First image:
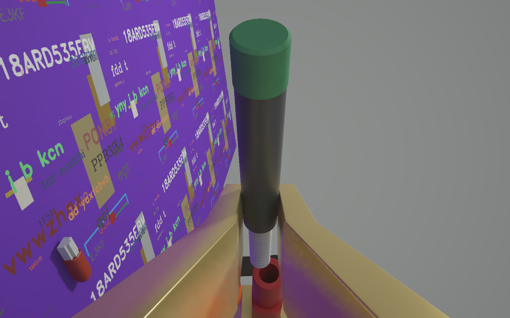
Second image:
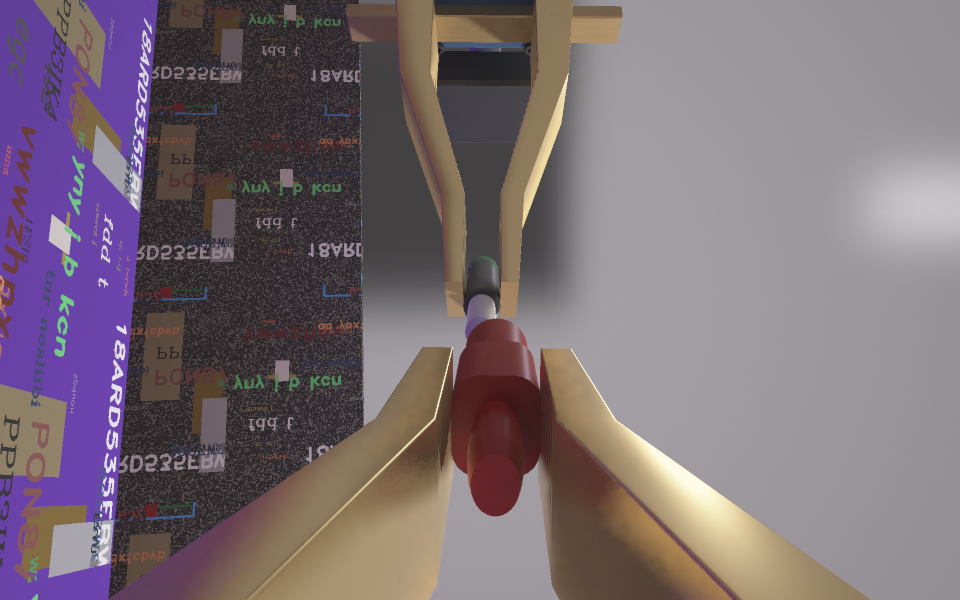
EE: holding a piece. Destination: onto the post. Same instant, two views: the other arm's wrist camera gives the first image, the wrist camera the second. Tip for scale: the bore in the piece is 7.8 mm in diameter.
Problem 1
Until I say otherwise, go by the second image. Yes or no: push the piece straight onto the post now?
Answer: No. Shift the piece 3 mm left. Then push it straight on.
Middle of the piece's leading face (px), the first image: (268, 273)
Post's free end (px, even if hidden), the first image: (260, 260)
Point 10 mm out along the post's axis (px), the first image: (260, 270)
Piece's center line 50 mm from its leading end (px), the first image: (265, 312)
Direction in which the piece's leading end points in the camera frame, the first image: [0.02, -0.63, -0.78]
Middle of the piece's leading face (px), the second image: (496, 347)
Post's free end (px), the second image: (480, 333)
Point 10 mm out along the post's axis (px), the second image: (480, 345)
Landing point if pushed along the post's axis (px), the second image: (495, 333)
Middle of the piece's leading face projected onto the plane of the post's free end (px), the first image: (269, 260)
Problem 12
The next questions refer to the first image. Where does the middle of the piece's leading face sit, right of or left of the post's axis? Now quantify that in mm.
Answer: Right, 3 mm
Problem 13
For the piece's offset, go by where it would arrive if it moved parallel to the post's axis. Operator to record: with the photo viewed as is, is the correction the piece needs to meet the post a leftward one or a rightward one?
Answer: Leftward
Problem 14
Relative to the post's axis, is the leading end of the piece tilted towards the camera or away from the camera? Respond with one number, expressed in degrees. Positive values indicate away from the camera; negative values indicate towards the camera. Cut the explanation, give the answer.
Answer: 0.0
